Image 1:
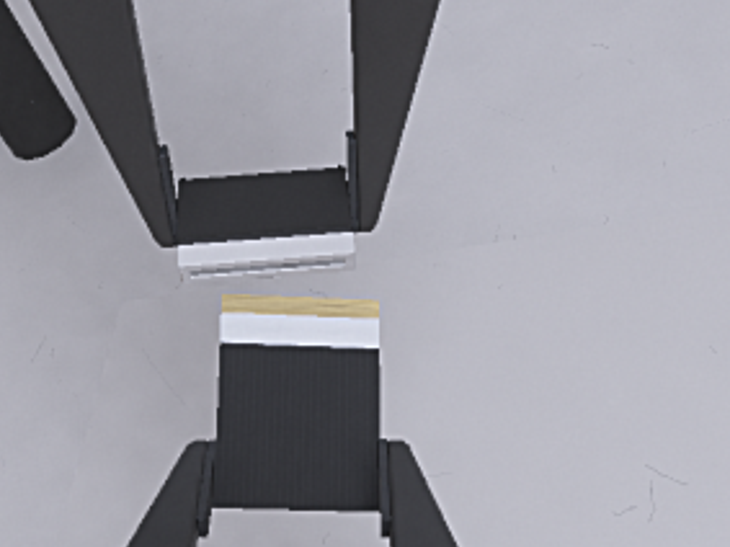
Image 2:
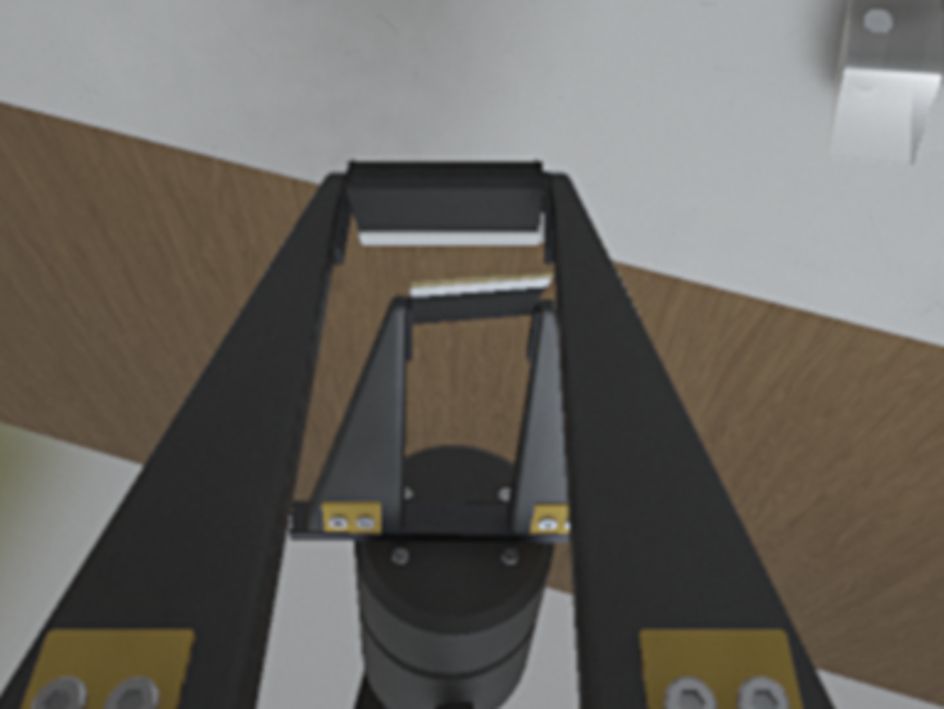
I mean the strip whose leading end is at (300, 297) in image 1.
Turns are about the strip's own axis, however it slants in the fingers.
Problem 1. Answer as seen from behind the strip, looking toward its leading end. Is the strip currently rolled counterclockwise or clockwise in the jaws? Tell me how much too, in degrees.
6° clockwise
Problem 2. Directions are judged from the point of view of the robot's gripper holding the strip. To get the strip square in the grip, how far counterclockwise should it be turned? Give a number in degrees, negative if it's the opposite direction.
6
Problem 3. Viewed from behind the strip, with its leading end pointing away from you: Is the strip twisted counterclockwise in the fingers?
no
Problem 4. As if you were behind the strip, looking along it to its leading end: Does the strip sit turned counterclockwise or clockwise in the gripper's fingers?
clockwise
